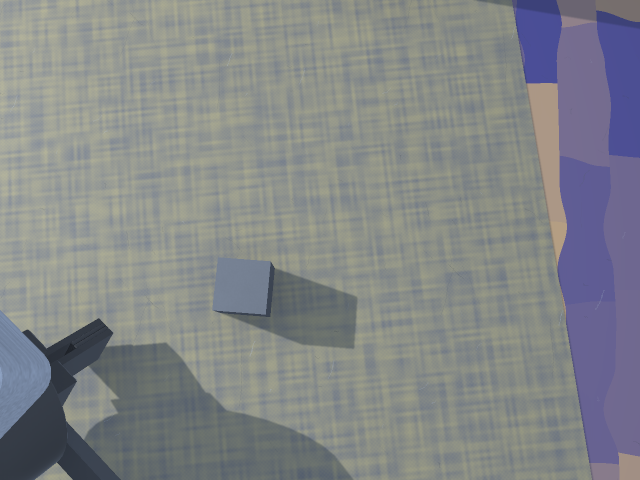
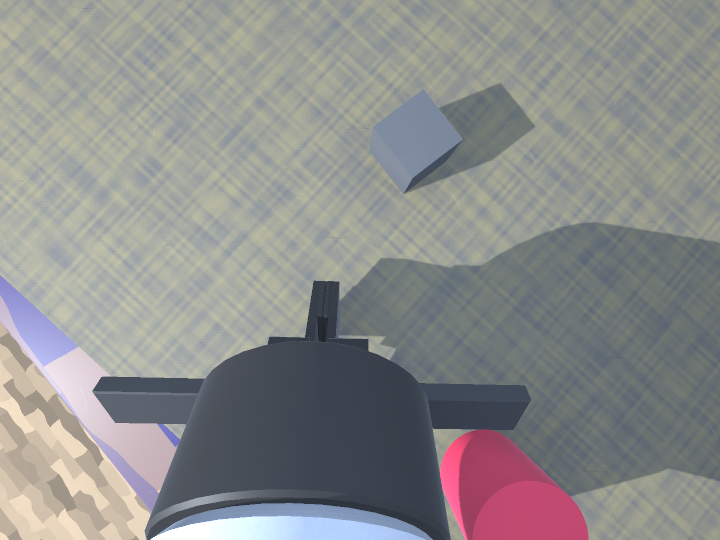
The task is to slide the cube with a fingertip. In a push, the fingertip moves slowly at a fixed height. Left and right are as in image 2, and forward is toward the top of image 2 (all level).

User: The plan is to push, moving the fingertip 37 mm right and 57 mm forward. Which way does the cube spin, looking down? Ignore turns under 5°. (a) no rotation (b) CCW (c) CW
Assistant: b
